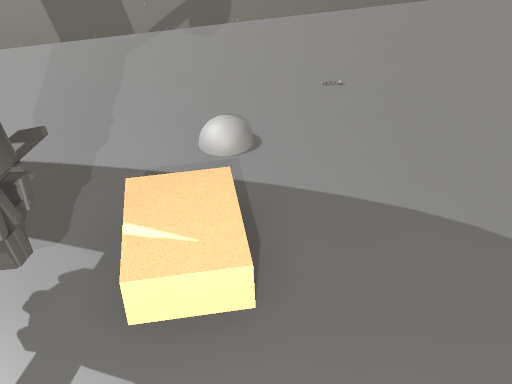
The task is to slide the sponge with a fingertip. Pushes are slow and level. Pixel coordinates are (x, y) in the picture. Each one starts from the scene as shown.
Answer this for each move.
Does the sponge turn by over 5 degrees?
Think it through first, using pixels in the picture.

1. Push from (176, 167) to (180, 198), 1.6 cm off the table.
Center of mass: (184, 237)
The line of the push goes through the center of mass.
That leaves almost no lever to turn it.
Answer: No.

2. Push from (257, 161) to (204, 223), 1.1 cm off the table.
Center of mass: (184, 237)
Looking along the push, its line passes 0.2 cm left of the center of mass.
That leaves almost no lever to turn it.
Answer: No.
